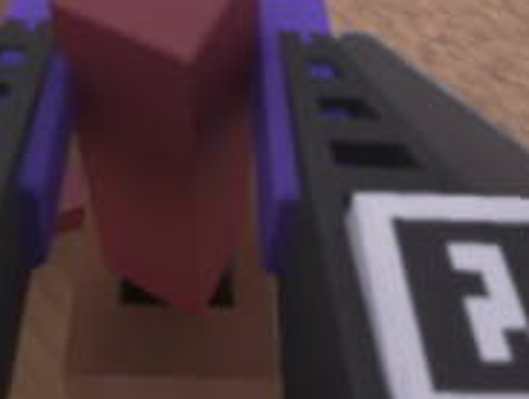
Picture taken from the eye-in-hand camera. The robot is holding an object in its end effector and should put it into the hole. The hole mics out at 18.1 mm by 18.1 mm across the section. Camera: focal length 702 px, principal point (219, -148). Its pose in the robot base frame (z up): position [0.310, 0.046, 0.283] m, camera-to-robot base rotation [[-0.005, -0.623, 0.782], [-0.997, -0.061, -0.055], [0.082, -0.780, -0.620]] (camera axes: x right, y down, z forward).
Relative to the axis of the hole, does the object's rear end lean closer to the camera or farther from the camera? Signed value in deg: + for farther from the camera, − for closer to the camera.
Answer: 1.1
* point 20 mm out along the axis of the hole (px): (184, 186)

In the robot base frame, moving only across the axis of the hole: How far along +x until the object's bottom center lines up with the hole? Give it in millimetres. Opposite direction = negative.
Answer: 0
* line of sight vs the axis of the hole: 22.3°

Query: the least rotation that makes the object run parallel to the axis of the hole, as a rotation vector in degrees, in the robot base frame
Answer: [5, -1, 0]
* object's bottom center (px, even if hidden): (178, 242)
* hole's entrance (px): (178, 244)

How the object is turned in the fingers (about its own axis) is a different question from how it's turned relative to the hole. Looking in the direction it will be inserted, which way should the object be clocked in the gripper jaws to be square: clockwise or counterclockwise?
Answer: Counterclockwise

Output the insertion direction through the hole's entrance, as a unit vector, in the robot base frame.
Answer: [0.00, 0.00, -1.00]

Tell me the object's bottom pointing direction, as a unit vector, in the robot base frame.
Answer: [-0.02, -0.08, -1.00]
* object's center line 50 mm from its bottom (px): (165, 54)

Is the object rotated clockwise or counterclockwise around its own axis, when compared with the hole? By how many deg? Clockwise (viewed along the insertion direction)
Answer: clockwise, 27.3°

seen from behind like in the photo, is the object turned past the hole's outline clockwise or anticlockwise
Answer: clockwise
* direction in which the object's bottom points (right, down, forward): [0.00, 0.80, 0.60]
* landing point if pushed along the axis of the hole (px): (178, 245)
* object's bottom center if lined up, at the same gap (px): (178, 242)
